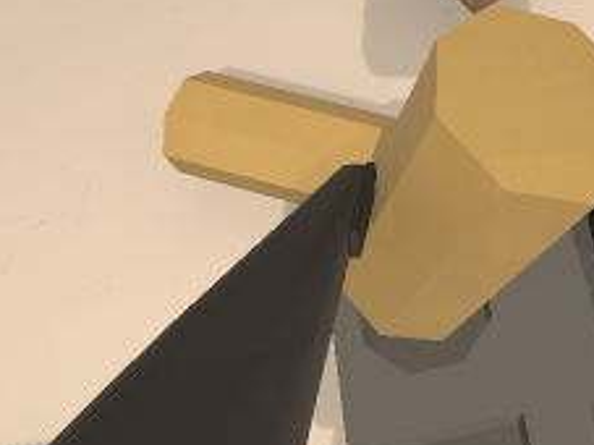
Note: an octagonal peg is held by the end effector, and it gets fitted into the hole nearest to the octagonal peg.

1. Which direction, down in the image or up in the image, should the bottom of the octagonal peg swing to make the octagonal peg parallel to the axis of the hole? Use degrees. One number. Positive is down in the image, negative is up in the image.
-5

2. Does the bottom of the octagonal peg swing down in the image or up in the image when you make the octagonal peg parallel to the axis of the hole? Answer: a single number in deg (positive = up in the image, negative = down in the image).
5

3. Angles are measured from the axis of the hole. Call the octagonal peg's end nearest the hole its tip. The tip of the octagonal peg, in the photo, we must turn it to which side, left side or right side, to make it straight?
right

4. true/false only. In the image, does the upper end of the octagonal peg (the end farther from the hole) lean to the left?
false

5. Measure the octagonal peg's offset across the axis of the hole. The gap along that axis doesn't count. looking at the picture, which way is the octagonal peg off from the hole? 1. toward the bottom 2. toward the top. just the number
1

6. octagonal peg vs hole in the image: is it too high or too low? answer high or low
low

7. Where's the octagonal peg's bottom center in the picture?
(414, 264)

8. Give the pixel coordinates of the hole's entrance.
(423, 303)

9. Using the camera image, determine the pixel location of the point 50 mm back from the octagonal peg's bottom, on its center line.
(493, 162)

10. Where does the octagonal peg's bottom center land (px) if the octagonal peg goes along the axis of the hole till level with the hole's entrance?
(426, 310)
